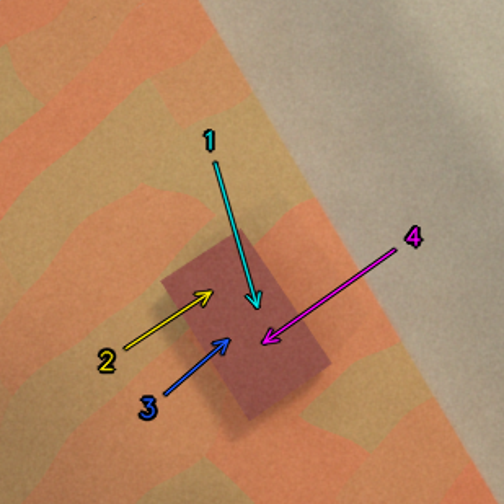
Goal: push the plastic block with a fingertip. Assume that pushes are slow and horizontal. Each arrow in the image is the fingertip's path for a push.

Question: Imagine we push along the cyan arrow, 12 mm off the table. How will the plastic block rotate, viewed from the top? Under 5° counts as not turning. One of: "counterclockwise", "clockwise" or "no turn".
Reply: clockwise
